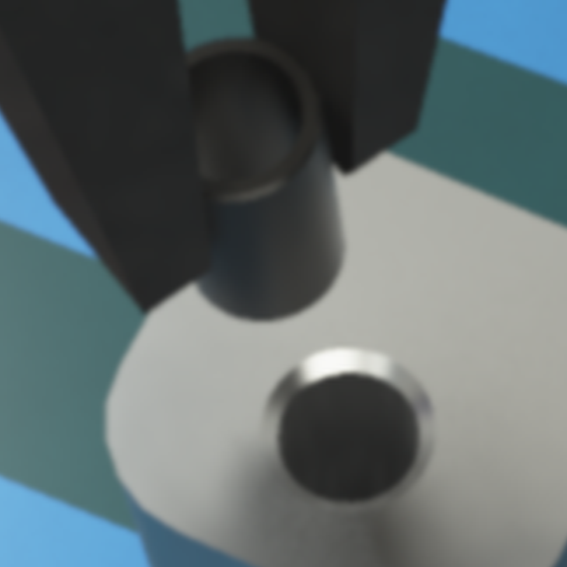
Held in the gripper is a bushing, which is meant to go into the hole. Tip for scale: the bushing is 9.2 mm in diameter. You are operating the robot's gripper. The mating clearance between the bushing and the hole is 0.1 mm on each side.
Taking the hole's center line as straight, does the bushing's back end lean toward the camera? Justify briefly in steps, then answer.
If it were straight, the bushing would be seen about 29° from end-on
It's seen about 27° from end-on
Its back end leans 29 - 27 = 2° toward the camera, so its bottom points away from the camera
=> yes
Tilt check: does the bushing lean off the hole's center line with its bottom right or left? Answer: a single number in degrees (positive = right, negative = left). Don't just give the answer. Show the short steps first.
Bottom at x=265, y=247
10 mm back along its center line: x=242, y=158
If it were straight, that would be at x=253, y=150
The difference has a component of 11.2 px left
At about 19.31 px/mm, that's 11.2 / 19.31 = 0.6 mm
Its back end leans asin(0.6 / 10) = 3° that way, so its bottom points right
=> 3
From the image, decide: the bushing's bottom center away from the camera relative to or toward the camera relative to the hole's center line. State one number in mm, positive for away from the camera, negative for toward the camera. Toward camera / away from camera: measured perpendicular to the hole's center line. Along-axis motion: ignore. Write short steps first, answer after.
Bottom at x=265, y=247, hole at x=348, y=429
Gap along the axis ≈ 18.3 mm
Pushed straight in, it lands at x=283, y=387
Its miss has a component of 47.9 px away from the camera
Scale that way ≈ 14.12 px/mm
Offset = 47.9 / 14.12 = 3.4 mm
=> 3.4
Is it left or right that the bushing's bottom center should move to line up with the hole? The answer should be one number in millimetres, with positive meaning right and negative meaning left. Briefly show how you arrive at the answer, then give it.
Bottom at x=265, y=247, hole at x=348, y=429
Gap along the axis ≈ 18.3 mm
Pushed straight in, it lands at x=283, y=387
Its miss has a component of 60.6 px left
Scale that way ≈ 15.38 px/mm
Offset = 60.6 / 15.38 = 3.9 mm
=> 3.9
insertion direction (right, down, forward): [0.02, 0.28, 0.96]
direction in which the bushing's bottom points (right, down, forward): [0.07, 0.23, 0.97]
